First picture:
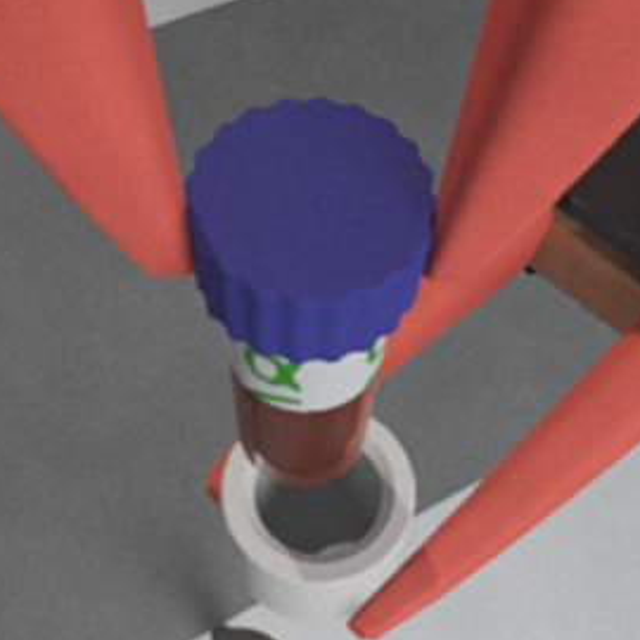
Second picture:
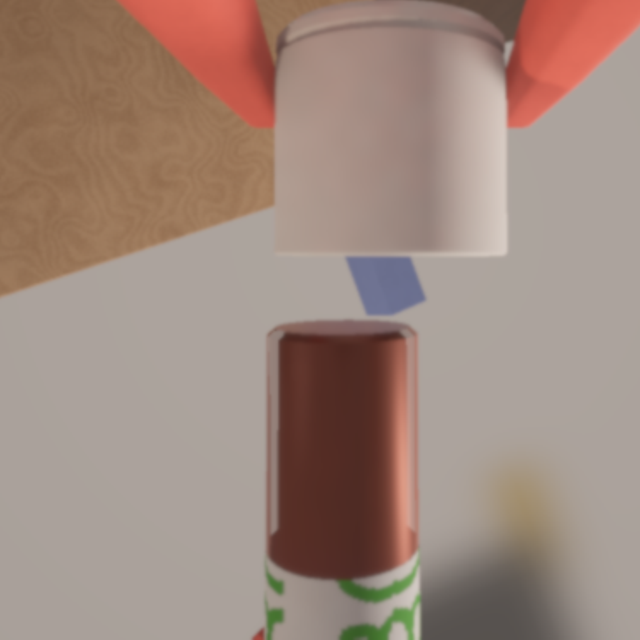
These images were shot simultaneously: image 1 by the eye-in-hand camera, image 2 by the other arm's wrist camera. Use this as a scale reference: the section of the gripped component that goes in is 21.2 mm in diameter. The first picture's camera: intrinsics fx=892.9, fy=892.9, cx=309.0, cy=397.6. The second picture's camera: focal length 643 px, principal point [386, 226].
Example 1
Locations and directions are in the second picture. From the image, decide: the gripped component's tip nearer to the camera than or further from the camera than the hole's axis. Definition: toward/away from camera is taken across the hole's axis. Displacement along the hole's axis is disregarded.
nearer
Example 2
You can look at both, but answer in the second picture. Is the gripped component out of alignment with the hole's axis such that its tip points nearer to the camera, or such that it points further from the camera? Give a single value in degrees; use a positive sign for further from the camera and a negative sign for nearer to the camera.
0
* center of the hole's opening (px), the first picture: [318, 488]
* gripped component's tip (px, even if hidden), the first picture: [302, 428]
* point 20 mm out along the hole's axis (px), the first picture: [321, 443]
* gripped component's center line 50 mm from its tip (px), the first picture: [308, 253]
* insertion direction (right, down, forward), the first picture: [-0.02, 0.43, 0.90]
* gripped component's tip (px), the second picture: [342, 326]
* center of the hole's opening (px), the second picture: [390, 255]
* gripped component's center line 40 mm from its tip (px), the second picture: [342, 616]
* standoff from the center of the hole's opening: 10 mm
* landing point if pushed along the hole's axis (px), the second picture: [343, 255]
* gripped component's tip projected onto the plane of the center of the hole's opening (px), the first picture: [301, 451]
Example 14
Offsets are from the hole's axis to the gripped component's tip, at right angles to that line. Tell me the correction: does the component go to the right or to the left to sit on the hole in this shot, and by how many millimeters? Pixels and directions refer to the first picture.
To the right, 3 millimeters
